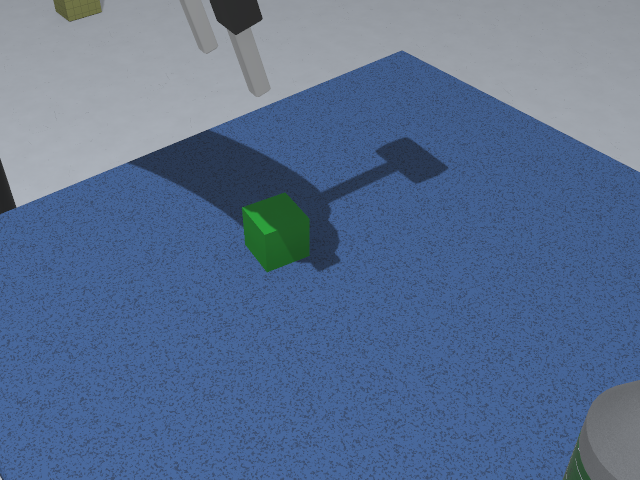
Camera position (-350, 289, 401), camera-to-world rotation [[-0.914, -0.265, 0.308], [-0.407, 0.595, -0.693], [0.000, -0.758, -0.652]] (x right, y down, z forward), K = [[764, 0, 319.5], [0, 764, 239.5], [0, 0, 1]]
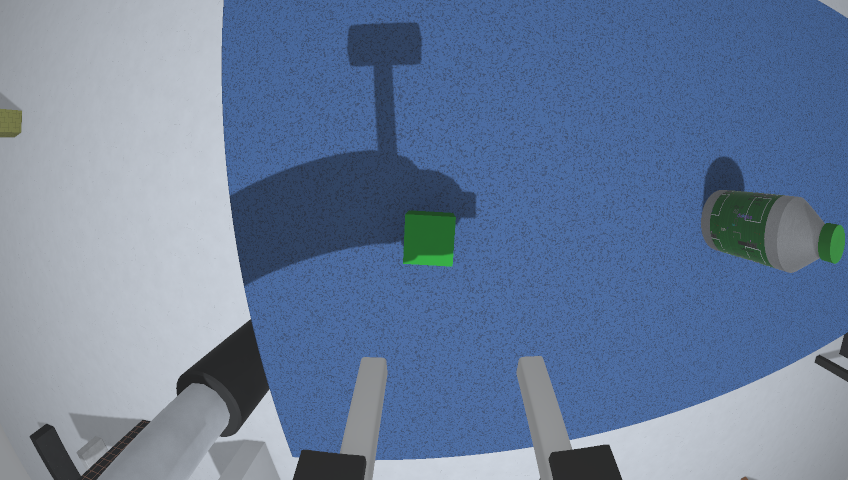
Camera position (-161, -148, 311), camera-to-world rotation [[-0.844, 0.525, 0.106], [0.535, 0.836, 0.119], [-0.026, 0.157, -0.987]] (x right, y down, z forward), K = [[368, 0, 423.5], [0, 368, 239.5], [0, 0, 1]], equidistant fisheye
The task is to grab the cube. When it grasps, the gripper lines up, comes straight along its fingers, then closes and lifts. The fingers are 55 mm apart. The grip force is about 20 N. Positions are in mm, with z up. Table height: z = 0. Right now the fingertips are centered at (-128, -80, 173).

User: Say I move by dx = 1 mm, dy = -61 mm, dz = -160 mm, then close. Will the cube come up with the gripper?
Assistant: No
